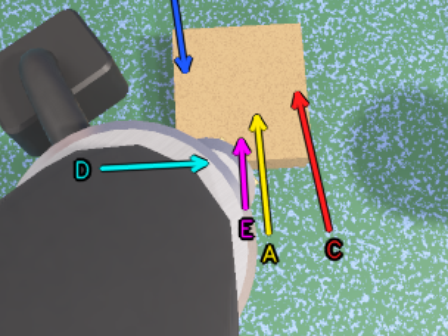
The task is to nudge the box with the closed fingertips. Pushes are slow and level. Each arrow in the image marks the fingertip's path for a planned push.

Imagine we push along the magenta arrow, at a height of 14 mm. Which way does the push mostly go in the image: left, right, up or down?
up

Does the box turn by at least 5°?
No.
